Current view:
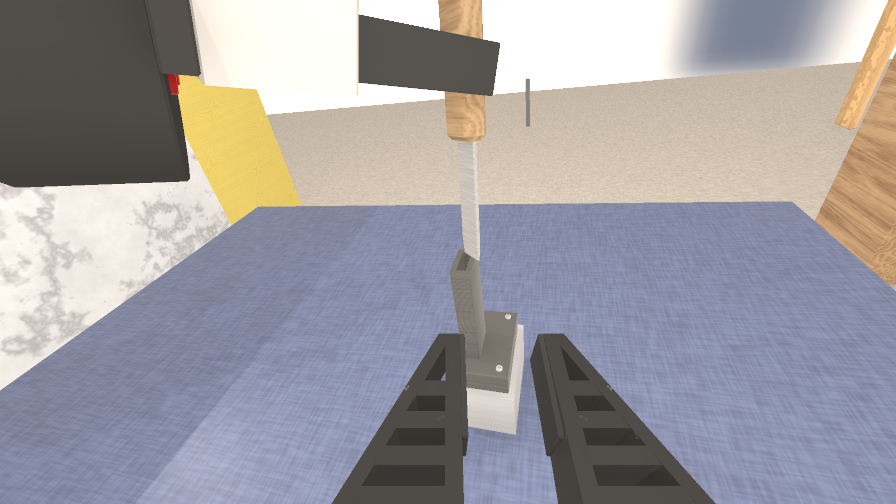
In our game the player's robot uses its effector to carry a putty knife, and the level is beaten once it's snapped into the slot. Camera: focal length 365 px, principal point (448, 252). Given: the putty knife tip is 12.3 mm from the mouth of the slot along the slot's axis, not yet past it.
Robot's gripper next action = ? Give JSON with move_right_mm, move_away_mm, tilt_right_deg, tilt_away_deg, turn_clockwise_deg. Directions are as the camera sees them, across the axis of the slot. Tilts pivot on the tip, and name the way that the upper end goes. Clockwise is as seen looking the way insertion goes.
{"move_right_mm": -4.4, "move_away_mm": 14.3, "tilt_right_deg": -3, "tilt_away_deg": -10, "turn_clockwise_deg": 43}
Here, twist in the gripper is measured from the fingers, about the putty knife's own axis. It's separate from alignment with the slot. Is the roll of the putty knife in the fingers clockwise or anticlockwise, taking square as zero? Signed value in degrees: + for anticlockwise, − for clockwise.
-5.0
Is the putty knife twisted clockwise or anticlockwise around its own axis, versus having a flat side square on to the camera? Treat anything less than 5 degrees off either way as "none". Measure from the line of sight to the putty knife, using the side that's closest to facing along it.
Anticlockwise
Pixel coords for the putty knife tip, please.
(472, 256)
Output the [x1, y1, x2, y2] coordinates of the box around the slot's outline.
[455, 252, 471, 270]
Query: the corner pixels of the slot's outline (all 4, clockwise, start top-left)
(462, 252), (471, 252), (465, 270), (455, 270)
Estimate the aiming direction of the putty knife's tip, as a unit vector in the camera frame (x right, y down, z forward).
[0.07, 0.92, 0.39]
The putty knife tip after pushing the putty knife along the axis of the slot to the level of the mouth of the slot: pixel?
(474, 276)
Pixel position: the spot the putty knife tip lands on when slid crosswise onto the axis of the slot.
(461, 241)
